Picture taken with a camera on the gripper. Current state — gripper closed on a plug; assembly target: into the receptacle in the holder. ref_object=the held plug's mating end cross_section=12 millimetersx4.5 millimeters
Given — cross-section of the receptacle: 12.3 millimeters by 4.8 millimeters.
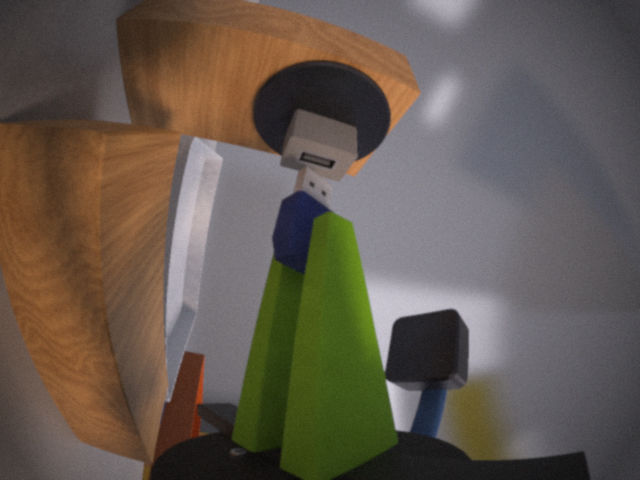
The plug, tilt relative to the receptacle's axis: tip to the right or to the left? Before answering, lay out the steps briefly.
Tip at [315, 178]
30 mm back along its center line: [299, 261]
If it were straight, that would be at [308, 264]
The difference has a component of 9.3 px to the left
At about 3.64 px/mm, that's 9.3 / 3.64 = 2.6 mm
Its tail end leans asin(2.6 / 30) = 5° that way, so its tip points to the right
Answer: Right
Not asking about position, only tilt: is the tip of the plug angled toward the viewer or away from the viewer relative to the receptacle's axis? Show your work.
If it were straight, the plug would be seen about 52° from end-on
It's seen about 49° from end-on
Its tail end leans 52 - 49 = 3° toward the viewer, so its tip points away from the viewer
Answer: Away
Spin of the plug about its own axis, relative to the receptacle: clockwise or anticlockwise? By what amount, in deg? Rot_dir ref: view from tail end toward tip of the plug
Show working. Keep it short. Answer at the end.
Across its tip, its midline runs from [302, 168] to [328, 187]
Matched to the receptacle, that would run from [298, 172] to [332, 184]
So it's rolled about 25° clockwise
Answer: Clockwise, 25 degrees
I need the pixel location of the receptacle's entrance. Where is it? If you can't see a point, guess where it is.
[317, 160]
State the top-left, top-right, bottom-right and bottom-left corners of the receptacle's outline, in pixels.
[302, 151], [336, 161], [331, 169], [298, 160]
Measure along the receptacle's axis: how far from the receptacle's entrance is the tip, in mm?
8.1 mm
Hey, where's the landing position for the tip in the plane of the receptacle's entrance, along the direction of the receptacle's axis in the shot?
[317, 160]
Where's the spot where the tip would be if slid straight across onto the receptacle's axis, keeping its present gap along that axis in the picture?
[316, 178]
